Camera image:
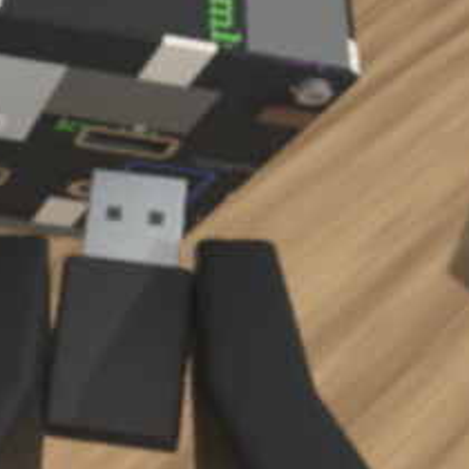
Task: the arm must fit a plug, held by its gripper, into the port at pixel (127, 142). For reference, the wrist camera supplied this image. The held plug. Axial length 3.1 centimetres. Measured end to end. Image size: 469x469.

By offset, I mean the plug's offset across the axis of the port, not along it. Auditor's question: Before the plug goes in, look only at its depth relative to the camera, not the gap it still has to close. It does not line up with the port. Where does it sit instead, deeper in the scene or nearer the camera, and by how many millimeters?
Nearer the camera, 15 mm
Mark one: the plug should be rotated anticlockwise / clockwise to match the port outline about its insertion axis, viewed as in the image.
clockwise
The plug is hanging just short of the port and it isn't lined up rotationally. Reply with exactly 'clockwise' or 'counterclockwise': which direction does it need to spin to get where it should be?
clockwise
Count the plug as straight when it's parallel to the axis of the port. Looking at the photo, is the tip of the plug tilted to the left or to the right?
To the right.
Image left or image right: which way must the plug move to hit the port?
Image left
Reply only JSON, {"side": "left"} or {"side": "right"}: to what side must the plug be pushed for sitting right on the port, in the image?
{"side": "left"}
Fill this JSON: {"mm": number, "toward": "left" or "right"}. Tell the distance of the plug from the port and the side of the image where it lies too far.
{"mm": 2, "toward": "right"}
